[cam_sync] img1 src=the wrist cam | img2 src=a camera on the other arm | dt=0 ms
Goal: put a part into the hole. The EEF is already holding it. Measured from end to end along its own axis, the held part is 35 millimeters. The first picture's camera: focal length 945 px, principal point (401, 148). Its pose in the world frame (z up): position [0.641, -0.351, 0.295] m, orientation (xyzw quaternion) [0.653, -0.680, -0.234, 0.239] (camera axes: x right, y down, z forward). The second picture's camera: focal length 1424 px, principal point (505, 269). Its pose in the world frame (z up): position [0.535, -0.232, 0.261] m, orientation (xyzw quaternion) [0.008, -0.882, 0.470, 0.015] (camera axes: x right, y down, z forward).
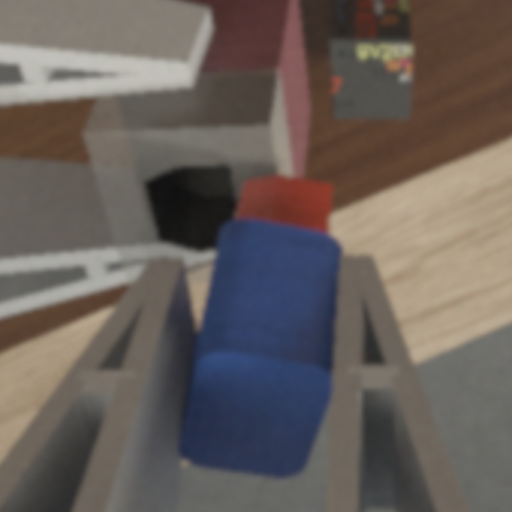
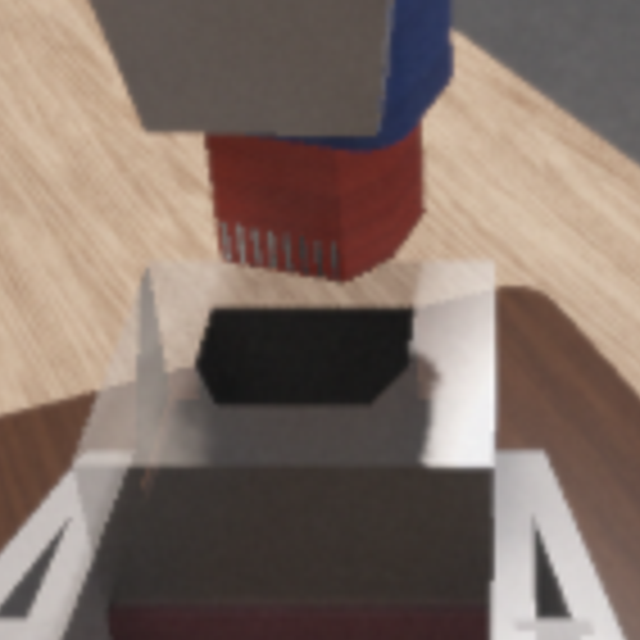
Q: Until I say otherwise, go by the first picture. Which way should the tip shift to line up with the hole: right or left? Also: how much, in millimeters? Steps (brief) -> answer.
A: Tip at (279, 216), hole at (194, 210)
Gap along the axis ≈ 2.7 mm
Pushed straight in, it lands at (280, 204)
Its miss has a component of 83.8 px right
Scale that way ≈ 6.96 px/mm
Offset = 83.8 / 6.96 = 12.0 mm
So: left, 12.0 mm
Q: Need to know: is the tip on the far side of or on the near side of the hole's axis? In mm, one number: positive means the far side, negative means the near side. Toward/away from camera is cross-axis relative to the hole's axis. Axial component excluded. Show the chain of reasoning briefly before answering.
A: The first picture: tip at (279, 216), hole at (194, 210)
The second picture: tip at (312, 236), hole at (304, 353)
Let g be the gap along the axis, d the offset away from the first picture's camera, and s the offset to the right in the first picture
s ≈ 12.0 mm
In the first picture it looks -1.7 mm out along the axis: 0.67 g + 0.74 d - 0.05 s = -1.7
In the second picture it looks 9.7 mm out along the axis: 0.8 g - 0.26 d + 0.54 s = 9.7
Solving: g = 2.7 mm, d = -4.0 mm
So: -4.0
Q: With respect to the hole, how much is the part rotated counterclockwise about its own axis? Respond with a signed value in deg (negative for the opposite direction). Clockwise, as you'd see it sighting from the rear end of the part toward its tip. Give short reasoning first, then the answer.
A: Across its tip, its midline runs from (237, 208) to (320, 224)
Matched to the hole, that would run from (237, 218) to (321, 215)
So it's rolled about 17° clockwise
So: -17
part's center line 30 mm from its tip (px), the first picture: (258, 384)
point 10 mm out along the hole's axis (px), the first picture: (183, 258)
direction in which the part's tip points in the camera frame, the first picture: [-0.02, -0.60, 0.80]
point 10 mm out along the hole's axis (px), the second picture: (293, 244)
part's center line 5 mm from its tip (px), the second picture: (308, 184)
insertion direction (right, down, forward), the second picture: [0.00, 0.83, 0.56]
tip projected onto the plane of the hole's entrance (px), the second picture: (315, 263)
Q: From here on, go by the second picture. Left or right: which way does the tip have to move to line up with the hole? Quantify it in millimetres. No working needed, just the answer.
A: left, 1.6 mm
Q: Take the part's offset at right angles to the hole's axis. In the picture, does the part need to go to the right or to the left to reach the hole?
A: It needs to go to the left.
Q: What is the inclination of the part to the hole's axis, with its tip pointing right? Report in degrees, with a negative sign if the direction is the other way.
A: 0
